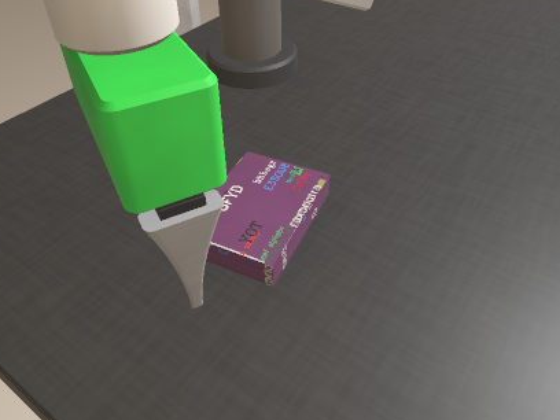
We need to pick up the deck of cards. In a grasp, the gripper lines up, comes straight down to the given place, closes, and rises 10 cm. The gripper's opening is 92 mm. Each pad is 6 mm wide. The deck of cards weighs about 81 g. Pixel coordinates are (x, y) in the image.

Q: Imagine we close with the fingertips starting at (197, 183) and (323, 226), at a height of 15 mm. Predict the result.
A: It's held firmly, and lifts cleanly.
